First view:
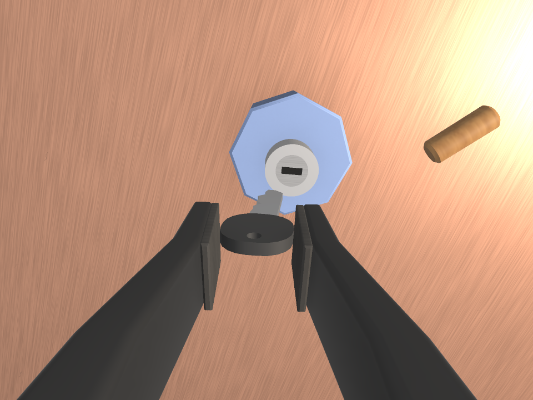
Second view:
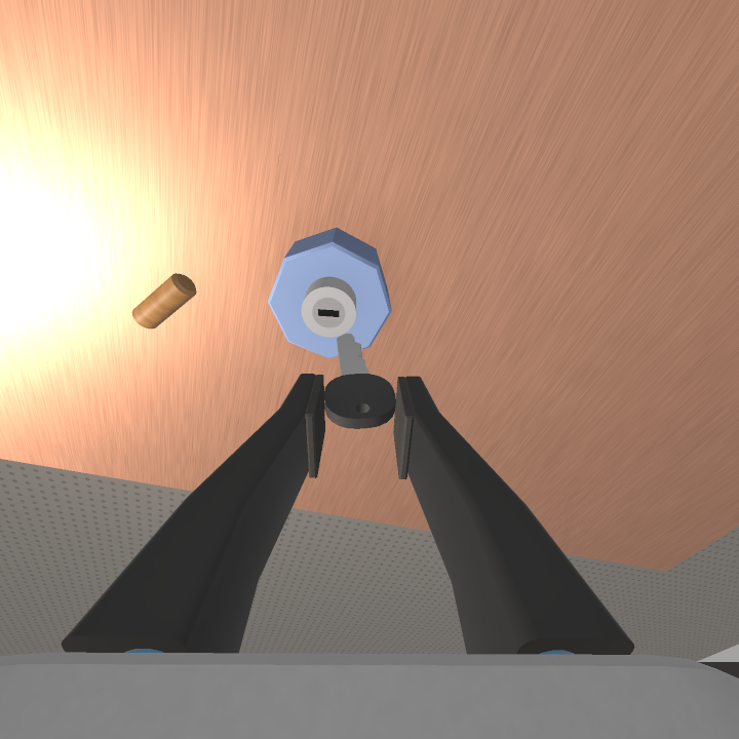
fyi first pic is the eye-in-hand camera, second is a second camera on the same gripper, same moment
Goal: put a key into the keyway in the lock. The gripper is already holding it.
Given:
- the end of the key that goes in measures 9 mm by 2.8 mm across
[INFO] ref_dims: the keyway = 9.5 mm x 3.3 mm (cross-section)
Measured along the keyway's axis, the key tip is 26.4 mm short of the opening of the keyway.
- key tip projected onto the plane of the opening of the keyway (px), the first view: (271, 175)

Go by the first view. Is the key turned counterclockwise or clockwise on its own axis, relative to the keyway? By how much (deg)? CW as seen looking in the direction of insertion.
counterclockwise, 3.3°
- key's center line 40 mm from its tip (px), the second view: (360, 403)
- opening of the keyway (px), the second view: (328, 313)

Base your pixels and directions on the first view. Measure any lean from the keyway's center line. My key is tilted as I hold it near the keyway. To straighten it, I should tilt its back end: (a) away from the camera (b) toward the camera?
a

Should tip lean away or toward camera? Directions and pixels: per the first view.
toward

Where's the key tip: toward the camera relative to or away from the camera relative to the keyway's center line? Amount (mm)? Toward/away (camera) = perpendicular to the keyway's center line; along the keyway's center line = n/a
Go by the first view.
away, 0.4 mm

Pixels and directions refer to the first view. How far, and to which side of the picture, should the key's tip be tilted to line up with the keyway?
6.7° to the left

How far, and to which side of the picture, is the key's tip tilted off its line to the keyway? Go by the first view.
6.7° to the right
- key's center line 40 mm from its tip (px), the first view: (256, 235)
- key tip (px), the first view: (271, 193)
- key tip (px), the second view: (347, 336)
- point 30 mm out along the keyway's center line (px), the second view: (322, 345)
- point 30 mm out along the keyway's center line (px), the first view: (297, 191)
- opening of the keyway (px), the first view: (291, 171)
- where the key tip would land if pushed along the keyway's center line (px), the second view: (349, 309)
